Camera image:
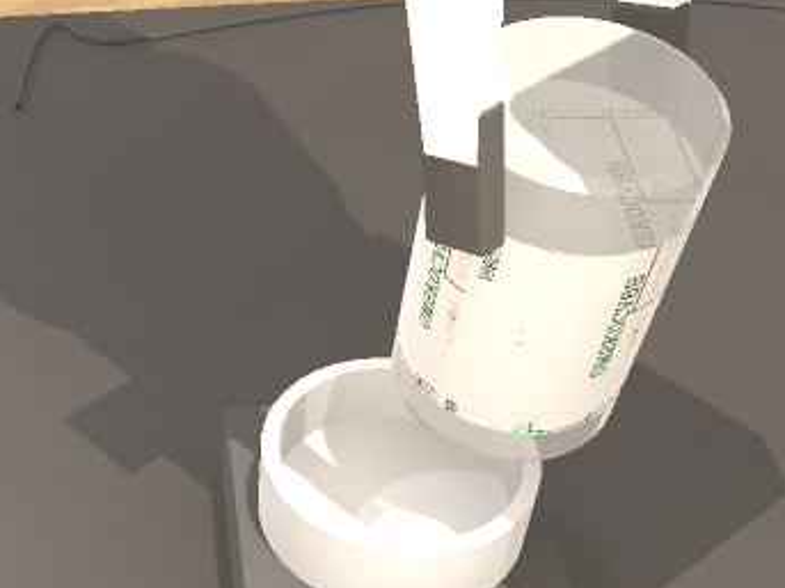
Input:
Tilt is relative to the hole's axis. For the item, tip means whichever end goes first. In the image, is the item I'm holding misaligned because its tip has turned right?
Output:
No
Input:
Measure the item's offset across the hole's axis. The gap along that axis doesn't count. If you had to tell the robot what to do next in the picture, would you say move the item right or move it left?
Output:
I'd say move it left.
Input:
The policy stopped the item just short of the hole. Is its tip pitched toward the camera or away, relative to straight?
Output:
Its tip is pitched away from the camera.
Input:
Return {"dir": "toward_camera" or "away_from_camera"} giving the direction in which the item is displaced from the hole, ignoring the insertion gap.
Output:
{"dir": "away_from_camera"}
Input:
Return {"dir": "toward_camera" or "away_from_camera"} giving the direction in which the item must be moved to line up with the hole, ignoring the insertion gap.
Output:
{"dir": "toward_camera"}
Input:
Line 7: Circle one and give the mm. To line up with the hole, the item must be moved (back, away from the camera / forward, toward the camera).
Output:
Forward, toward the camera, 15.1 mm
